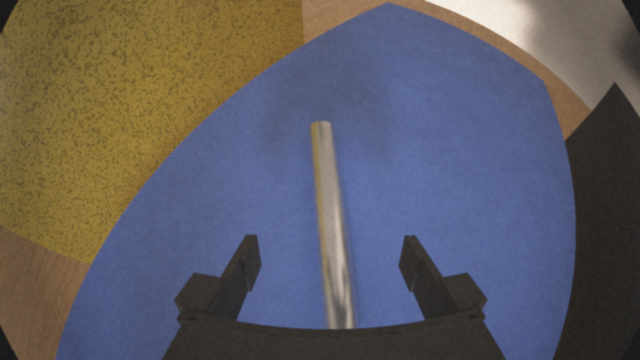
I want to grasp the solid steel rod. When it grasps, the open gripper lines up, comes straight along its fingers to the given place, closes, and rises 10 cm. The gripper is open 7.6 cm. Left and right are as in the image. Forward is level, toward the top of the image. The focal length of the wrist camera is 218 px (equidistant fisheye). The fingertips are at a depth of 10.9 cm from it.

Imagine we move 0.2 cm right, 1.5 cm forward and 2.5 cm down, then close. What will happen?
It slips out of the fingers as they lift.

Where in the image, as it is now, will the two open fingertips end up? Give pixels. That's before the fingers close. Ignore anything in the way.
(274, 235) and (389, 236)

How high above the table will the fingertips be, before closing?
2.4 cm

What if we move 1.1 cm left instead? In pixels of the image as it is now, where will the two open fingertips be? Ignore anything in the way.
(240, 249) and (381, 252)

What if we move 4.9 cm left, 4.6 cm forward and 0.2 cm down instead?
(200, 177) and (311, 178)

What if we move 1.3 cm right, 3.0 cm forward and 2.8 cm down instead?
(292, 215) and (400, 215)

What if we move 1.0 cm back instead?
(258, 267) and (402, 268)

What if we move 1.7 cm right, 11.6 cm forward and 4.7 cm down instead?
(304, 135) and (382, 136)

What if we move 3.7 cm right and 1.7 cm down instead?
(328, 256) and (443, 250)
